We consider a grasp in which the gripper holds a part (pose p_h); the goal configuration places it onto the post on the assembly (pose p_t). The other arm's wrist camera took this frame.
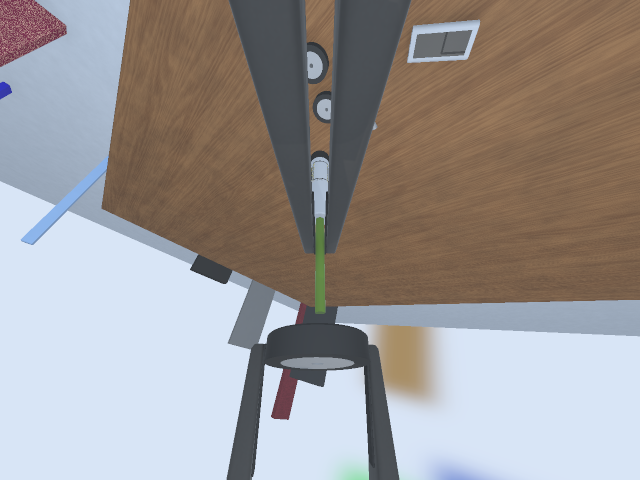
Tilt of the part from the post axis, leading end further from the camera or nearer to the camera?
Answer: further
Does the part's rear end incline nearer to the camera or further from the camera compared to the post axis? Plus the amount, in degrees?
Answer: nearer, 5°
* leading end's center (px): (317, 337)
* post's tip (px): (320, 312)
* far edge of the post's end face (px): (320, 314)
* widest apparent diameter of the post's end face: 11 px
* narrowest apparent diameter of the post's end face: 3 px
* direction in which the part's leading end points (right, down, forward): [0.00, -0.80, 0.60]
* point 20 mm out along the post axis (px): (320, 368)
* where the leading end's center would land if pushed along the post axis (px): (317, 314)
